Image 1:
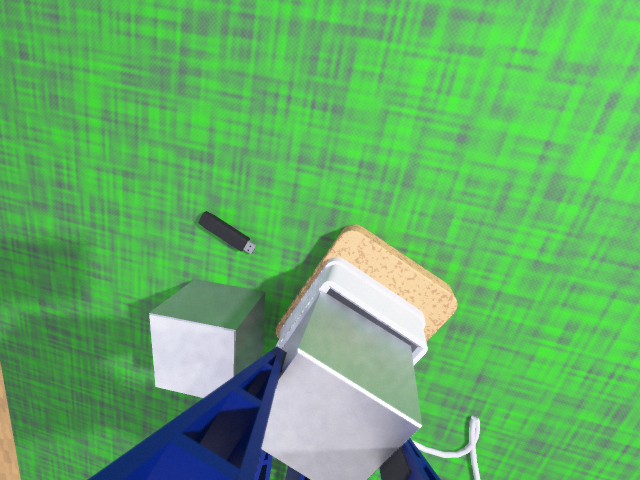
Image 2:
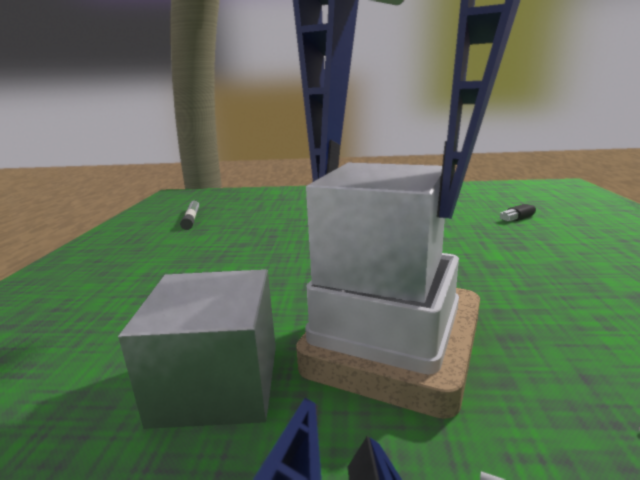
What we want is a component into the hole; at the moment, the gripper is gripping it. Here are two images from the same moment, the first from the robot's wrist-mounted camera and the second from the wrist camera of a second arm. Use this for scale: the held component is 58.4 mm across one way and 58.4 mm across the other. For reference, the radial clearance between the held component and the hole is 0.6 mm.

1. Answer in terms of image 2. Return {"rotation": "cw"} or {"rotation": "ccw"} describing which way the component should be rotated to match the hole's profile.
{"rotation": "cw"}
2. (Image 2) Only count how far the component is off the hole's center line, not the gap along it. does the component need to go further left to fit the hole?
no
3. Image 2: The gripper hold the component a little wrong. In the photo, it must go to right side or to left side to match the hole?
Right side
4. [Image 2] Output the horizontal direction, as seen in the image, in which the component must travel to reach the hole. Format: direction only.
right
